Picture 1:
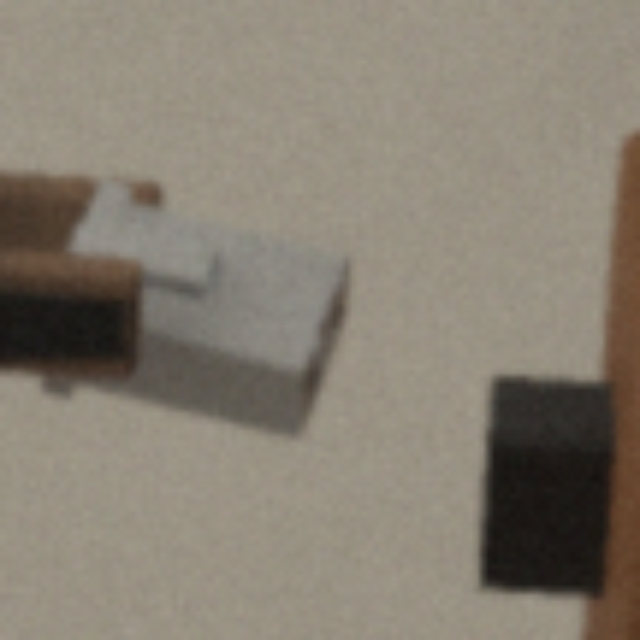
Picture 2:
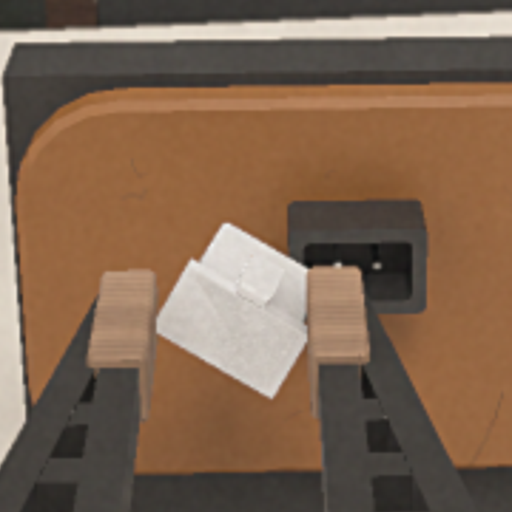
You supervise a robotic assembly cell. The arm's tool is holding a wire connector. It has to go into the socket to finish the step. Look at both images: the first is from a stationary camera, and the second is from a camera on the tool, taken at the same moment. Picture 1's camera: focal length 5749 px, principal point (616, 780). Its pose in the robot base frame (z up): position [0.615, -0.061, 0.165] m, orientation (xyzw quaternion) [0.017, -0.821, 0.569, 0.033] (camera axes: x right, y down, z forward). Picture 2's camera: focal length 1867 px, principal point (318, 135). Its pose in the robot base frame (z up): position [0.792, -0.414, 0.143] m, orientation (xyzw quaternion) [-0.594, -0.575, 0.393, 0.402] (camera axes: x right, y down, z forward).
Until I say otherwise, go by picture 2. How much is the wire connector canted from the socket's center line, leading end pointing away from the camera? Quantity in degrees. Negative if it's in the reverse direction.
8.4
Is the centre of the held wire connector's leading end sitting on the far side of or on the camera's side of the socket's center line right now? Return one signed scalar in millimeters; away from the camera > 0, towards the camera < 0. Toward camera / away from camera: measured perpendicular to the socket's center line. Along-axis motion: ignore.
-5.4
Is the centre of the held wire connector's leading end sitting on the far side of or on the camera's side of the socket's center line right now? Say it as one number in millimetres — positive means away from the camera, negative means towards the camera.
-5.4
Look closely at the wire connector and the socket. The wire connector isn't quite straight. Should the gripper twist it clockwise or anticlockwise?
anticlockwise
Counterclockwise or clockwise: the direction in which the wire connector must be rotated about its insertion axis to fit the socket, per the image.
counterclockwise
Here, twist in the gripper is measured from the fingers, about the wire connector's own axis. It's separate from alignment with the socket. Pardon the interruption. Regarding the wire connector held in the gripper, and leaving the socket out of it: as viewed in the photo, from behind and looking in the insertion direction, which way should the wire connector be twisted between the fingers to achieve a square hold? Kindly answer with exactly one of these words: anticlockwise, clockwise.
anticlockwise
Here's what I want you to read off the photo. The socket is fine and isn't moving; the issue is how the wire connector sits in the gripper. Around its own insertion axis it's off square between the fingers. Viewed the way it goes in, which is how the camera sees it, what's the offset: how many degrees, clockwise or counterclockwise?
29.9 degrees clockwise
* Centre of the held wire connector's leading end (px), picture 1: (326, 348)
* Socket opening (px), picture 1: (484, 481)
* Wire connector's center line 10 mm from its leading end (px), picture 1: (176, 311)
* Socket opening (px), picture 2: (358, 272)
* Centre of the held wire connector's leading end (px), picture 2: (258, 275)
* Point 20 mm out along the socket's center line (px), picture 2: (368, 361)
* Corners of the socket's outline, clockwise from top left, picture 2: (303, 243), (413, 242), (412, 300), (303, 302)
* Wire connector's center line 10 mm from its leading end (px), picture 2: (242, 307)
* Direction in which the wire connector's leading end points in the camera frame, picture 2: [0.12, -0.23, 0.96]
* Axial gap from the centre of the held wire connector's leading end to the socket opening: 10.6 mm
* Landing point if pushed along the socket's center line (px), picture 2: (258, 232)
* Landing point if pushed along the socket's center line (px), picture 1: (491, 359)
